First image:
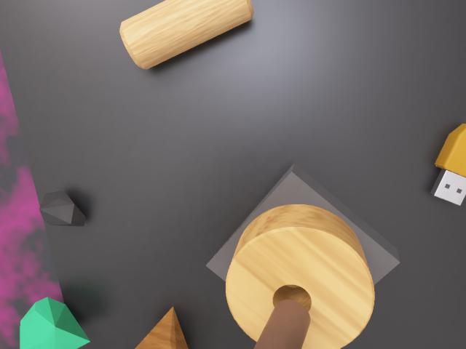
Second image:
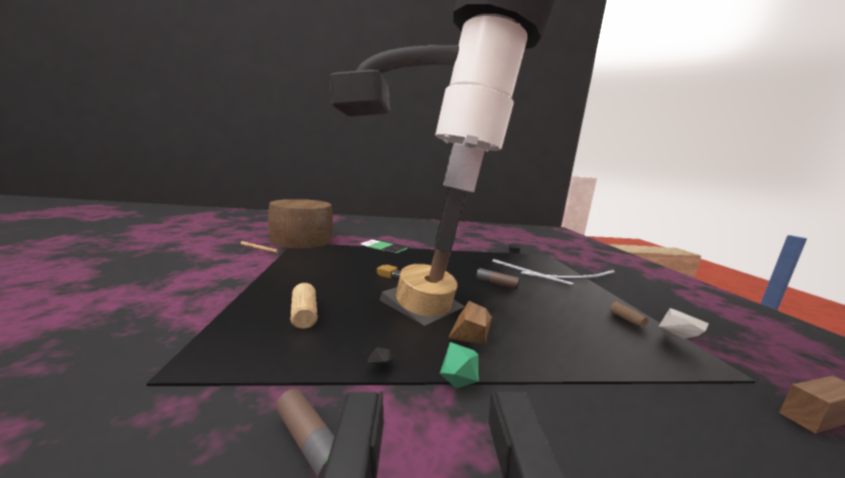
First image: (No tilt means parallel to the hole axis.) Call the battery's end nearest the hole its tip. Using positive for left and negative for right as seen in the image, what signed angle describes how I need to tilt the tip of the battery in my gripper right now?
12°
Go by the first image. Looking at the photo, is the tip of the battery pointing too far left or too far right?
It's pointing too far right.
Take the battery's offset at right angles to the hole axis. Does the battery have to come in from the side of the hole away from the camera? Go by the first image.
Yes
